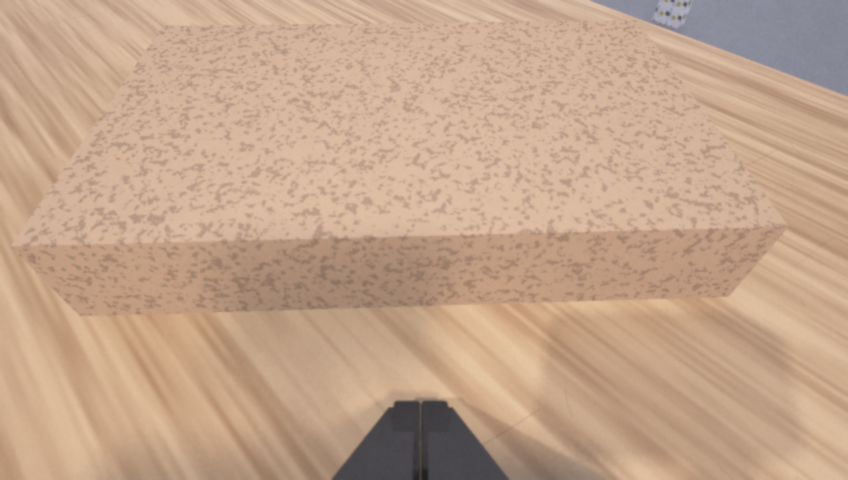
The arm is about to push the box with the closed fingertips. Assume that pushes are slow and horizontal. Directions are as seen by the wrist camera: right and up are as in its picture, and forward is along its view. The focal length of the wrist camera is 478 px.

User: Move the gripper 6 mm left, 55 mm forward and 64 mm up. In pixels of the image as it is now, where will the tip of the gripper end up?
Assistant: (405, 198)

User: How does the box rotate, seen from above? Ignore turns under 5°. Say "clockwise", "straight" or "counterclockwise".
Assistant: straight
